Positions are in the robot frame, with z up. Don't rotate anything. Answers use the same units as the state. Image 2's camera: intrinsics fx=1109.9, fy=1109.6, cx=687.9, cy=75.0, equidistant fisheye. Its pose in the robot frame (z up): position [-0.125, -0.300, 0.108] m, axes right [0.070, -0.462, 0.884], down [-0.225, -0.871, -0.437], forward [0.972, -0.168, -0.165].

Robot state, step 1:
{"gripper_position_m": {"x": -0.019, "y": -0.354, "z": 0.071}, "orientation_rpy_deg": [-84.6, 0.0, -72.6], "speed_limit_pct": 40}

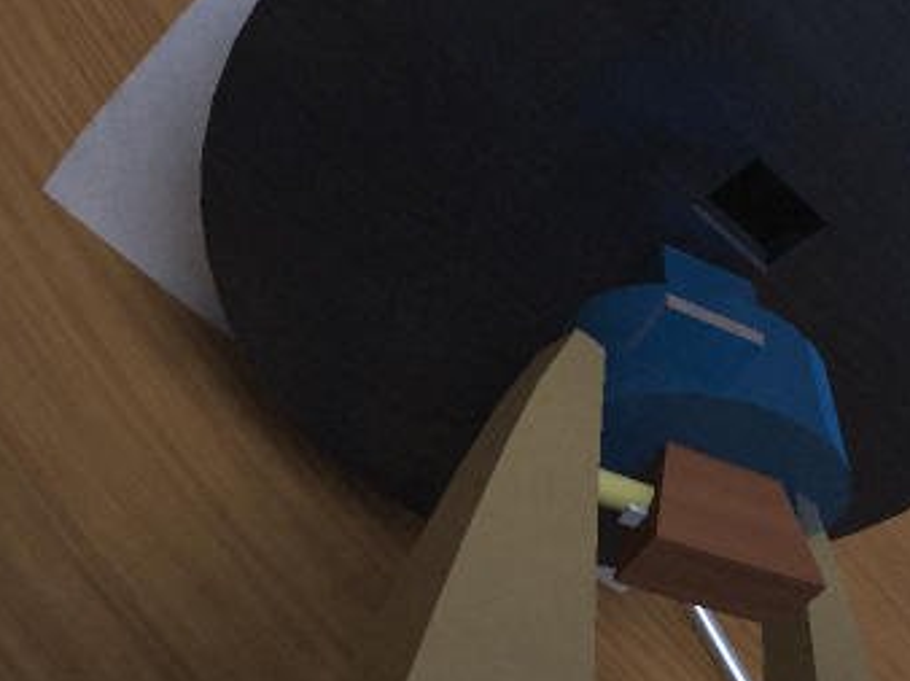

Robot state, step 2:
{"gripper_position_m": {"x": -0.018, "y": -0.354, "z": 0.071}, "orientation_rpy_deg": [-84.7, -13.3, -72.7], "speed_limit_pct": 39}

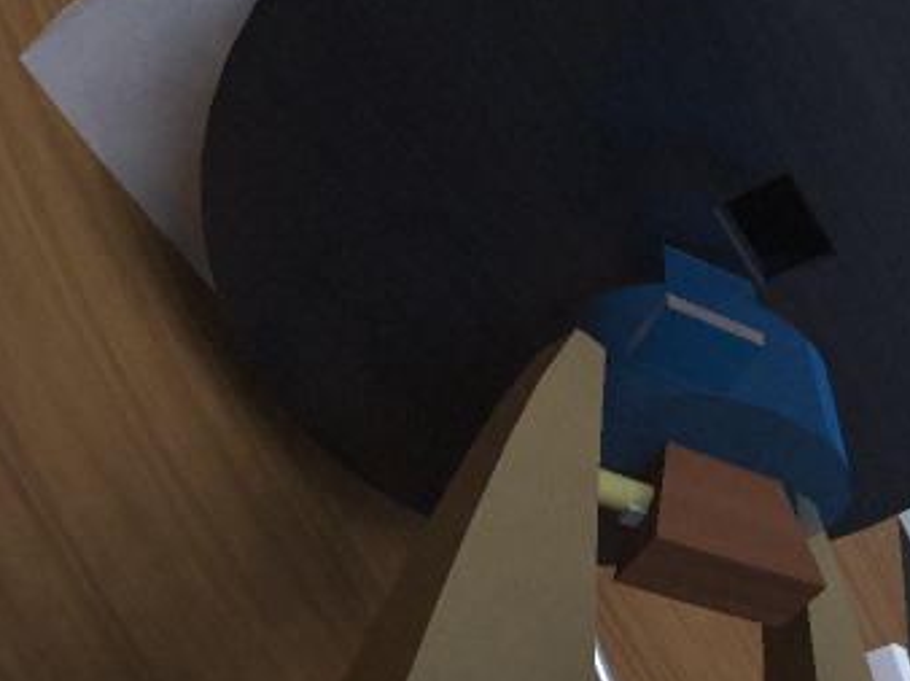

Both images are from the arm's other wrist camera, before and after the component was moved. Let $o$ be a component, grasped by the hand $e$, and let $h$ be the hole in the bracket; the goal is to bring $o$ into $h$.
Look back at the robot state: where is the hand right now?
{"x": -0.018, "y": -0.354, "z": 0.071}
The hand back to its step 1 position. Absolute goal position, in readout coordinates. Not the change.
{"x": -0.019, "y": -0.354, "z": 0.071}
